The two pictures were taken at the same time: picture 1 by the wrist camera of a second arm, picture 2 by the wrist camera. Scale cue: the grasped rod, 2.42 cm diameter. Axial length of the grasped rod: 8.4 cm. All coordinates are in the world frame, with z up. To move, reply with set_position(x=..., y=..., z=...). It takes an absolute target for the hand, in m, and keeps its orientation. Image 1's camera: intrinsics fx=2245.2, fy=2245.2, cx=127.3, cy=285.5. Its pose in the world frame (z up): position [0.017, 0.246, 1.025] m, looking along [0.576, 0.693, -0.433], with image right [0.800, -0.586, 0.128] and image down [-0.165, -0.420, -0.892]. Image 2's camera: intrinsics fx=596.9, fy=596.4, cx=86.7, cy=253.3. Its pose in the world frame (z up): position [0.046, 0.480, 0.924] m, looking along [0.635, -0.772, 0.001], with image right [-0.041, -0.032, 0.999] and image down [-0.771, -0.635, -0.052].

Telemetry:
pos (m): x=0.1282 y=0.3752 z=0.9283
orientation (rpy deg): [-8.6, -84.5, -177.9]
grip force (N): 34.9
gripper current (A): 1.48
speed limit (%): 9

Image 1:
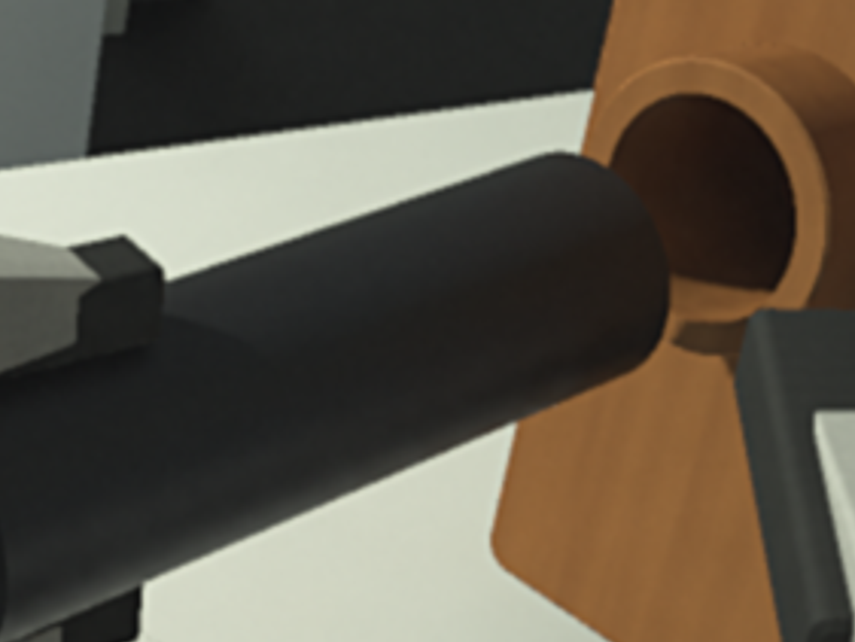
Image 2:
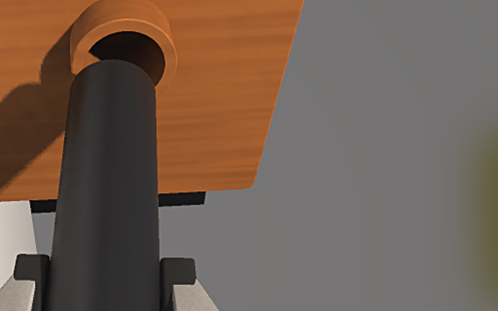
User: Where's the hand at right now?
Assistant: x=0.1282 y=0.3752 z=0.9283
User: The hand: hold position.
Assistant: set_position(x=0.1282, y=0.3752, z=0.9283)
